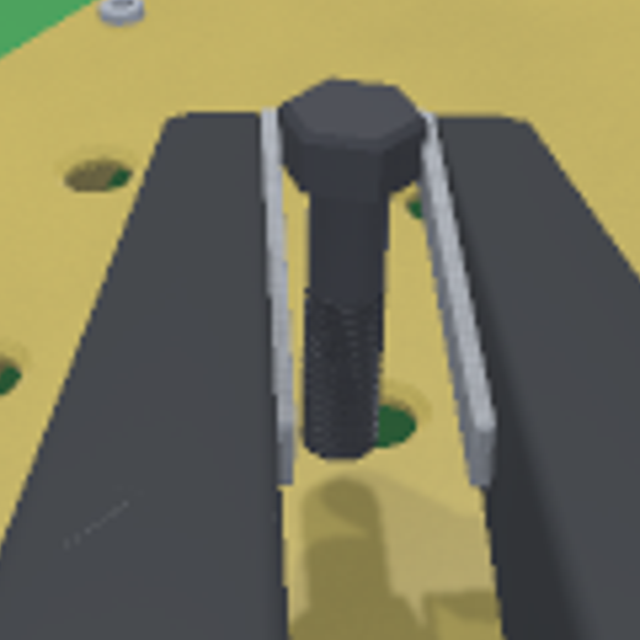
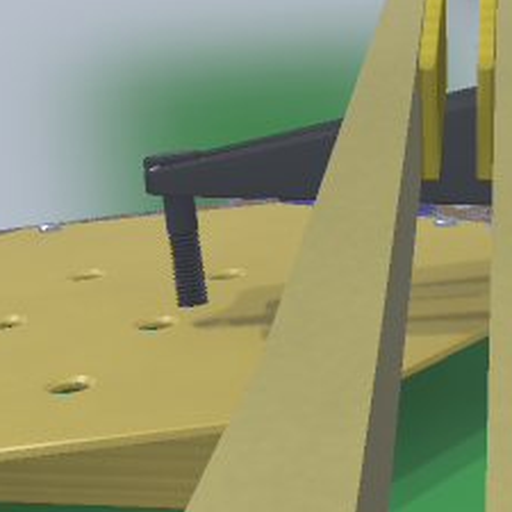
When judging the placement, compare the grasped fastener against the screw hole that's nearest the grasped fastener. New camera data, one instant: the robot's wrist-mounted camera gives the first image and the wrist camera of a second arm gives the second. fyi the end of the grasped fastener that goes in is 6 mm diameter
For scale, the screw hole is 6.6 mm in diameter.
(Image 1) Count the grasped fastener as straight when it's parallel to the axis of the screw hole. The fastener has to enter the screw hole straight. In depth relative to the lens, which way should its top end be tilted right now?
Toward the lens

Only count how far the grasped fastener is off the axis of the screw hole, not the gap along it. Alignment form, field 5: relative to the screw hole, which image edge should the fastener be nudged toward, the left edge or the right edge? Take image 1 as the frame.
Right edge

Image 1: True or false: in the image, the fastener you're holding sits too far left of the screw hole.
True

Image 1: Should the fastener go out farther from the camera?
Yes

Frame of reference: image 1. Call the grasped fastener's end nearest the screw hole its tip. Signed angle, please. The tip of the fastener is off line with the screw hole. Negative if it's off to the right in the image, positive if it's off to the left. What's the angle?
5°
